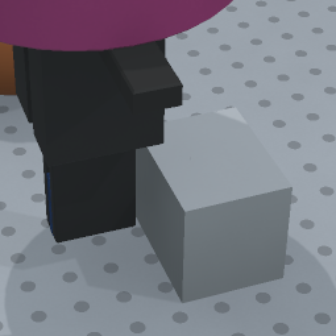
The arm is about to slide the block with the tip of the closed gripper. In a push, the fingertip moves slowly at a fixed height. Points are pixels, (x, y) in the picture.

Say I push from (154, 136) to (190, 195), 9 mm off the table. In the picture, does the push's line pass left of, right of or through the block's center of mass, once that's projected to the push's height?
Through it

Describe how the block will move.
It slides along with almost no turn.
